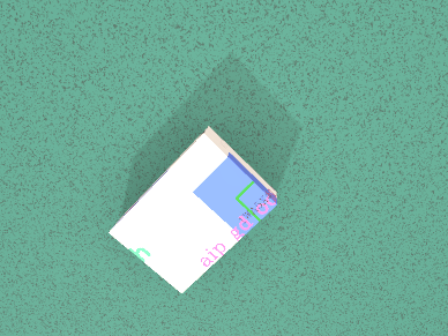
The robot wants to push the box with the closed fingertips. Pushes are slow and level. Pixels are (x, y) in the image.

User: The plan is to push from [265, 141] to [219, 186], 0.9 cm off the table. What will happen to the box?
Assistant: It slides along with almost no turn.
